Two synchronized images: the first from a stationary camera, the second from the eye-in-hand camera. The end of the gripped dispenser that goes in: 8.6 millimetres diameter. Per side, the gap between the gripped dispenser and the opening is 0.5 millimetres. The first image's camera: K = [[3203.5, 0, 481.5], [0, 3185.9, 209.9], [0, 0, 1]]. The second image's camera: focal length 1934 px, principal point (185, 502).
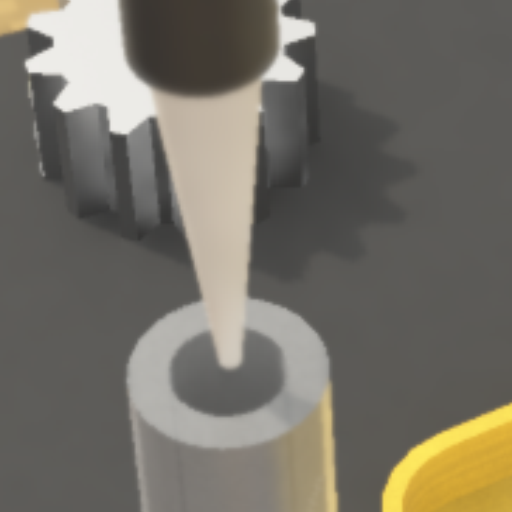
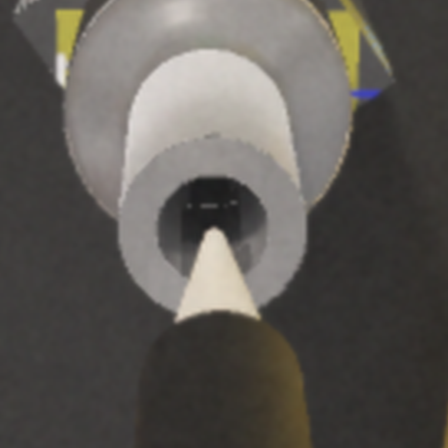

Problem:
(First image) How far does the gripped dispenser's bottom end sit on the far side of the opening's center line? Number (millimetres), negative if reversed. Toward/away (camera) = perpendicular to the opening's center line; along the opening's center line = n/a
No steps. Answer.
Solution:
-0.2

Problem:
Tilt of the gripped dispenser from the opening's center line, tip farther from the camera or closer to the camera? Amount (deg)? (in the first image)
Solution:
0 deg
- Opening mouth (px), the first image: (228, 371)
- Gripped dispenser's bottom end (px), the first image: (230, 359)
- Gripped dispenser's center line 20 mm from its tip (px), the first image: (214, 180)
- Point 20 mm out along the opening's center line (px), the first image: (213, 193)
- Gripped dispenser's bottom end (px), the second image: (214, 239)
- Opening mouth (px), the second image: (212, 230)
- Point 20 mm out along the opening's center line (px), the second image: (216, 310)
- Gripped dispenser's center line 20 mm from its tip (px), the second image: (217, 319)
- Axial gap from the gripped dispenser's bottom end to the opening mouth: 1.5 mm
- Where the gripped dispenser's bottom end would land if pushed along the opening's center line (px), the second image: (214, 233)
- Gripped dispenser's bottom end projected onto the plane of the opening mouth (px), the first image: (231, 372)

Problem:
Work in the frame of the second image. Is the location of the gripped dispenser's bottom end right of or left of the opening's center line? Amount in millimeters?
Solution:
0.1 mm right
